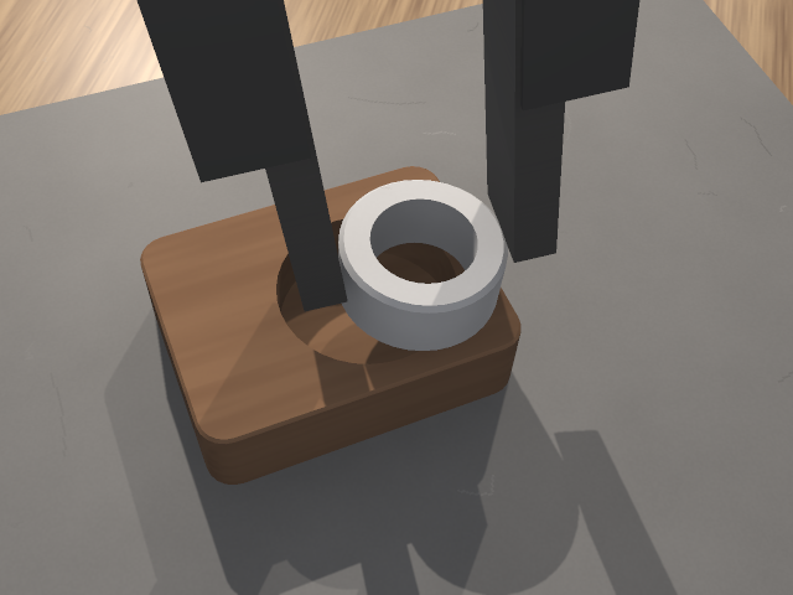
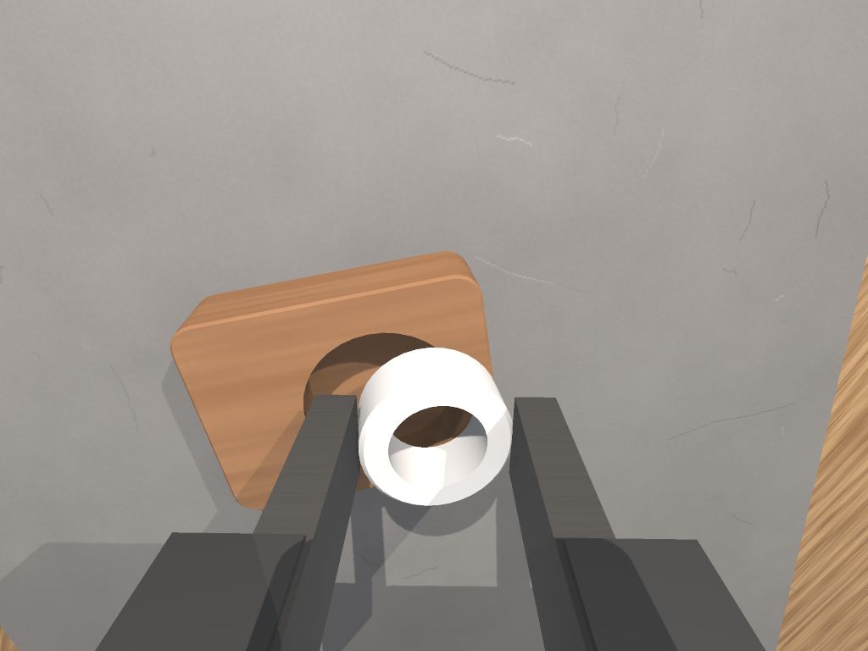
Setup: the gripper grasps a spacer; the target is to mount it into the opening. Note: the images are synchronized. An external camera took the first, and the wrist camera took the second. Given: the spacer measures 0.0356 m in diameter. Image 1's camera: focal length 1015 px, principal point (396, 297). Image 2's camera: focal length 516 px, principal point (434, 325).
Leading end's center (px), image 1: (417, 282)
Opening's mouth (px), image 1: (367, 286)
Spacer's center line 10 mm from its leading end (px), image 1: (421, 254)
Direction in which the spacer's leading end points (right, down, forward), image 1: [-0.07, 0.58, 0.81]
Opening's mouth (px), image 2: (385, 405)
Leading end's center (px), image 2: (429, 410)
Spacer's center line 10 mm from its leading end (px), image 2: (435, 434)
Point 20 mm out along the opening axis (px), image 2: (387, 457)
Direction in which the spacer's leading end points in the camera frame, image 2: [-0.14, -0.41, 0.90]
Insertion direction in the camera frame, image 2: [-0.10, -0.42, 0.90]
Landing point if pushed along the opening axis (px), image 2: (429, 409)
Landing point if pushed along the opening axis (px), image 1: (417, 284)

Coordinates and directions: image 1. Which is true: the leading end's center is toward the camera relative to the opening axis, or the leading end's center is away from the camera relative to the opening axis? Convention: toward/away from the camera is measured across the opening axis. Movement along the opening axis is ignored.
Away

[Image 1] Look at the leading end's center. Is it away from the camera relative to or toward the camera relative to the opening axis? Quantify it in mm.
1.2 mm away

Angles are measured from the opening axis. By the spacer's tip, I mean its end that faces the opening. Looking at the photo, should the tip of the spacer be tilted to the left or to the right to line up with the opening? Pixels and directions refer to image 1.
To the right.

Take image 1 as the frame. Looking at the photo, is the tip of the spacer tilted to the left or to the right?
To the left.

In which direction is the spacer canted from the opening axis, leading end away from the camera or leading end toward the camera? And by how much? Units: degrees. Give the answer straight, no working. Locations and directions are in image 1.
1 deg toward

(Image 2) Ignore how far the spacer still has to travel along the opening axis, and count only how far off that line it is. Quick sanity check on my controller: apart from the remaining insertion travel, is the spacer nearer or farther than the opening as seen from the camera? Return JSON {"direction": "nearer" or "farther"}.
{"direction": "farther"}

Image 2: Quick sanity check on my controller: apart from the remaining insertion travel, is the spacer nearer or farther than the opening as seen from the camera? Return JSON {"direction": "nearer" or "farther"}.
{"direction": "farther"}
